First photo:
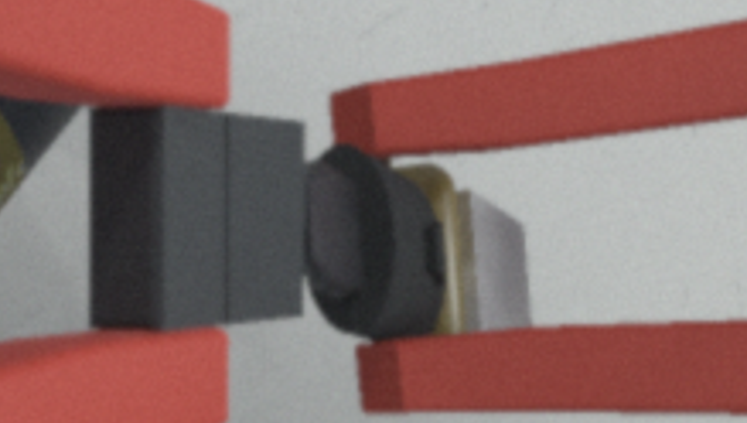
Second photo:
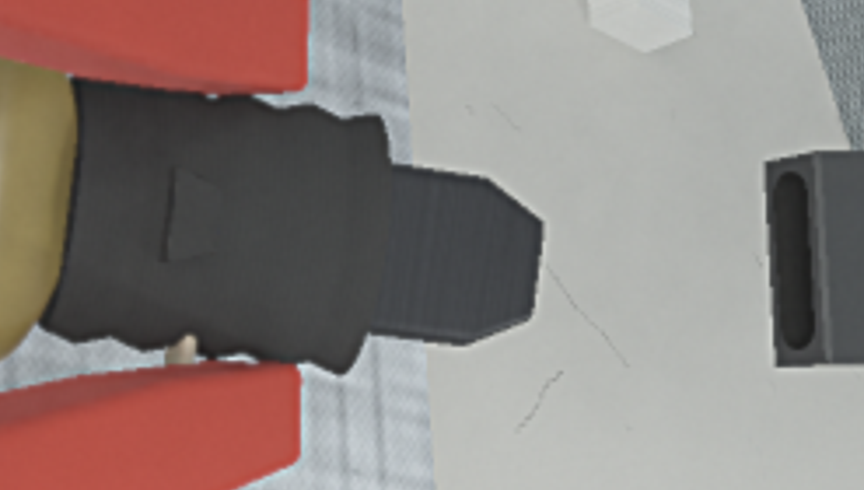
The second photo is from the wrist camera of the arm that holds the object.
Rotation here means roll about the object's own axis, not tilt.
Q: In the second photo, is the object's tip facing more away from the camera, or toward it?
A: away

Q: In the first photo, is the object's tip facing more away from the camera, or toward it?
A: toward
